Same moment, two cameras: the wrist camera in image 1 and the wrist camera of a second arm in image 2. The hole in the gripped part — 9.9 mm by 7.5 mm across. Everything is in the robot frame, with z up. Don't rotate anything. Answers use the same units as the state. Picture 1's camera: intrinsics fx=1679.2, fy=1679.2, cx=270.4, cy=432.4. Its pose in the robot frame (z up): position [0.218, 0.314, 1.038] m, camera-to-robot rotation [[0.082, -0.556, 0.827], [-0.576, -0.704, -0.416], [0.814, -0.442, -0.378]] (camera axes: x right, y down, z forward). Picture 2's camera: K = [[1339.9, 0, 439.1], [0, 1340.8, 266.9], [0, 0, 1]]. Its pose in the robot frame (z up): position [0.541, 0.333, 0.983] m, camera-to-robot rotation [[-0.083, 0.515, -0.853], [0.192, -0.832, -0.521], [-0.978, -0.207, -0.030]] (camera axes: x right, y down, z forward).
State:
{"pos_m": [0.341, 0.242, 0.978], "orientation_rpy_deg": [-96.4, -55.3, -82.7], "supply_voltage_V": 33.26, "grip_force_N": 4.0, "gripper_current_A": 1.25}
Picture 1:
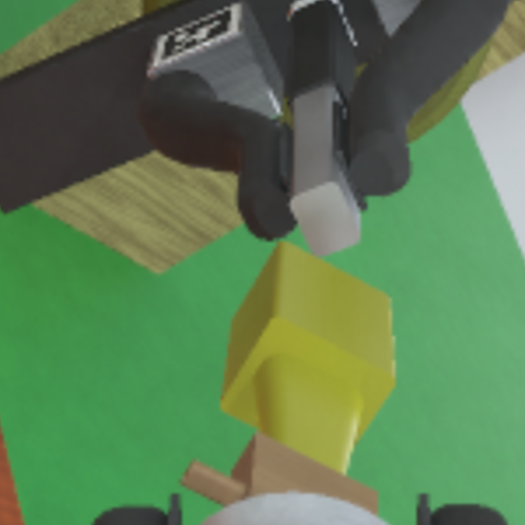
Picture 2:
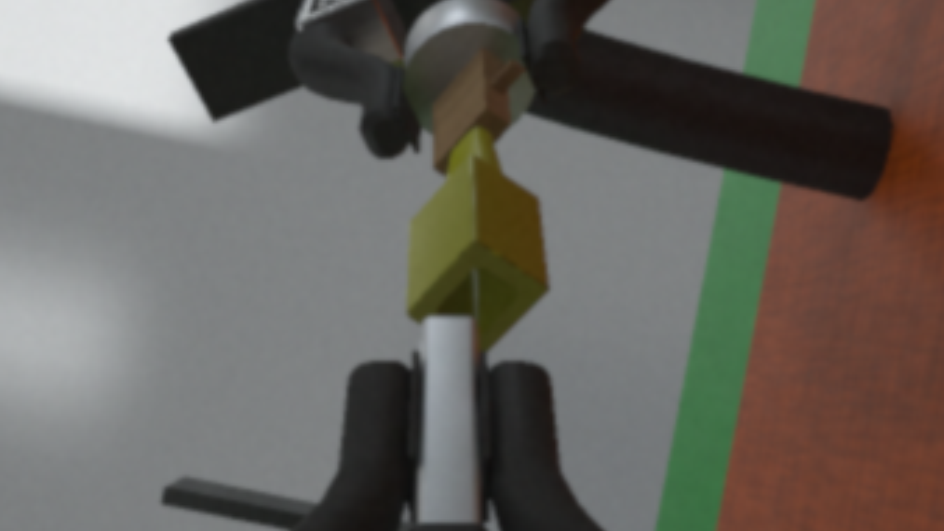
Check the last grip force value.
4.0 N
